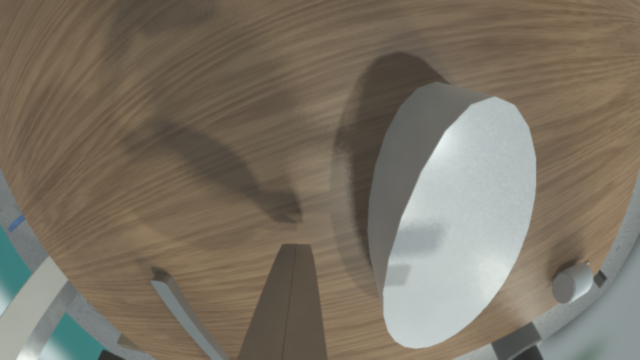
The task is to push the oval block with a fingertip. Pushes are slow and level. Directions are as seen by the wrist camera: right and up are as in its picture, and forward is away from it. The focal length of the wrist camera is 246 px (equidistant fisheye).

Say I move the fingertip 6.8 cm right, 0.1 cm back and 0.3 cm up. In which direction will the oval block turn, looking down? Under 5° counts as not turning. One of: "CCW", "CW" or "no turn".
no turn

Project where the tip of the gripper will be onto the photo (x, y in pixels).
(431, 238)

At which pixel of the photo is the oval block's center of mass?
(442, 245)

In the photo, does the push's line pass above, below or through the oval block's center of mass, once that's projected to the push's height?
Through it

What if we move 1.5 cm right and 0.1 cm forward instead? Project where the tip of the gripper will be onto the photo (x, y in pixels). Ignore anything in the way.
(328, 246)
